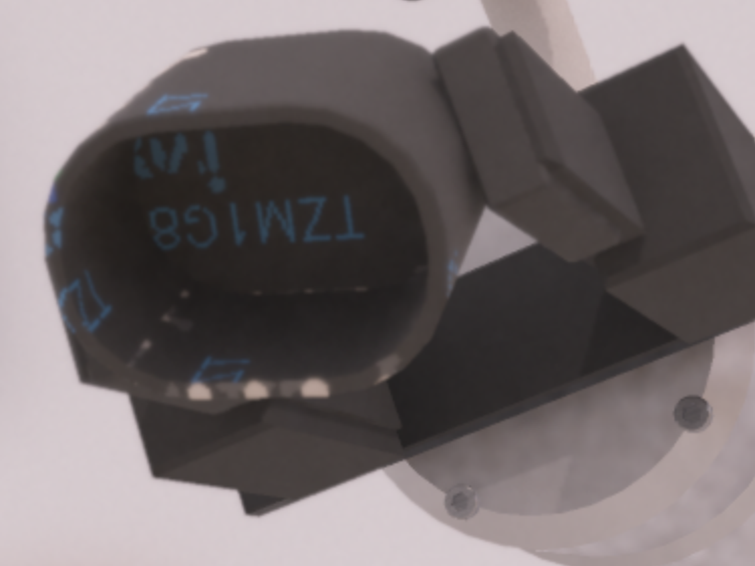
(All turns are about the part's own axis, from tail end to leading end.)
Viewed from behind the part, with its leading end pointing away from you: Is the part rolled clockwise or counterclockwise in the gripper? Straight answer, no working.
counterclockwise
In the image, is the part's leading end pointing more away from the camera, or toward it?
toward
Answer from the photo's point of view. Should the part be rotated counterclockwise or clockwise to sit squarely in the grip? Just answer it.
counterclockwise
